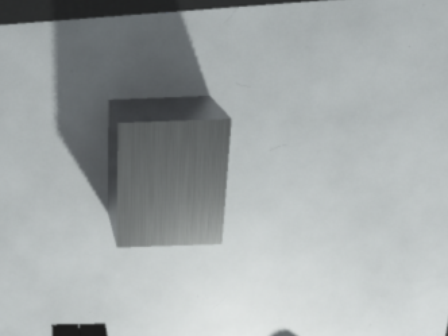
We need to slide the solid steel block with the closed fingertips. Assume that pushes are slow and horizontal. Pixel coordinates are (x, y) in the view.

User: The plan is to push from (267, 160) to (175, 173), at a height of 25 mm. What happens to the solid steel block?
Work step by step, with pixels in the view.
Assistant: In the view, it goes mostly left.
The center of mass is at (164, 170).
The push's line passes through the center of mass.
Pushing left, through the center of mass, slides it with almost no turn.
Answer: It slides along with almost no turn.
